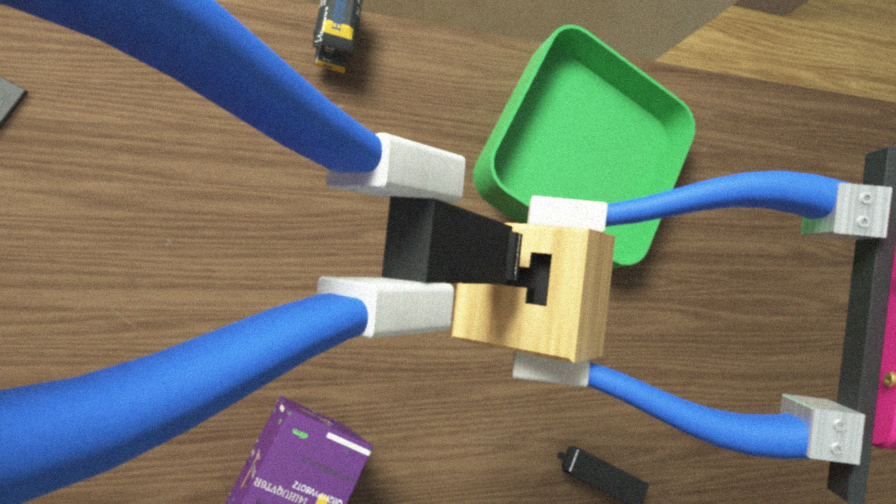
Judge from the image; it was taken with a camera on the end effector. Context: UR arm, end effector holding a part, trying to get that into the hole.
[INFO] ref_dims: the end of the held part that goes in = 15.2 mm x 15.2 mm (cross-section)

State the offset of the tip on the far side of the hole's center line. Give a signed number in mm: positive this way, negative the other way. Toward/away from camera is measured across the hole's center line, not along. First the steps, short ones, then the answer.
Tip at (499, 254), hole at (525, 277)
Gap along the axis ≈ 10.6 mm
Pushed straight in, it lands at (513, 256)
Its miss has a component of 14.2 px farther from the camera
Scale that way ≈ 2.61 px/mm
Offset = 14.2 / 2.61 = 5.4 mm
Answer: 5.4
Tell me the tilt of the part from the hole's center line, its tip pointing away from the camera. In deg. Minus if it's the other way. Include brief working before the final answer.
Tip at (499, 254)
50 mm back along its center line: (441, 244)
If it were straight, that would be at (410, 242)
The difference has a component of 29.6 px closer to the camera
At about 3.16 px/mm, that's 29.6 / 3.16 = 9.4 mm
Its tail end leans asin(9.4 / 50) = 11° that way, so its tip points farther from the camera
Answer: 11
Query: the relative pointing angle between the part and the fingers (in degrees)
15
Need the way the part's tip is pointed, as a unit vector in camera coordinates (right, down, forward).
[0.38, 0.03, 0.92]
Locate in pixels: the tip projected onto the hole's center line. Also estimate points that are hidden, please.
(511, 276)
